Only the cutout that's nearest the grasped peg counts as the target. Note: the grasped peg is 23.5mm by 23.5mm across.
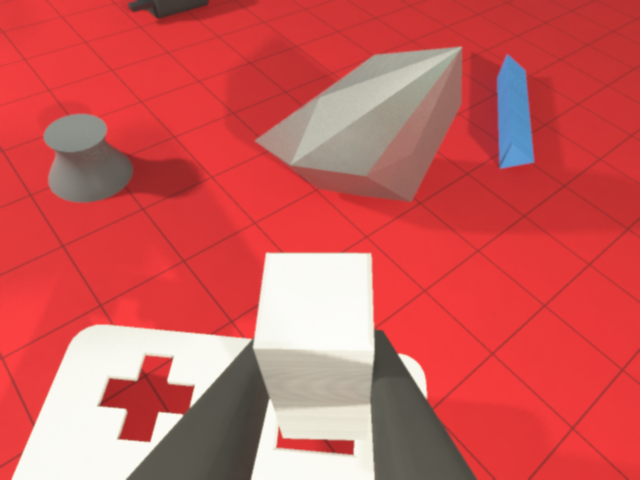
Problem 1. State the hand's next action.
Swing the grasped peg's top 7.2° right, pivoting on its leading end. Move the grasped peg 0.002 m left and 0.001 m away from the camera. Then push it straight in.
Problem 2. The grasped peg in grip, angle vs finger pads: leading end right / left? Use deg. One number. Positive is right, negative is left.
0.0
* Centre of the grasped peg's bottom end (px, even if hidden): (326, 399)
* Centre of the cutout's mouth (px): (318, 411)
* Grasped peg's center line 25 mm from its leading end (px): (322, 363)
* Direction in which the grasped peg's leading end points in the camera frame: [0.05, 0.63, 0.78]
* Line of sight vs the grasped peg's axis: 21.1°
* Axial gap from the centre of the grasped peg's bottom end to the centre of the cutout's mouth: 0.013 m
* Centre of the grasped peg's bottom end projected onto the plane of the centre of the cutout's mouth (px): (322, 414)
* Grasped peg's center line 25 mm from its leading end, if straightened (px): (335, 363)
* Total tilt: 7.4°
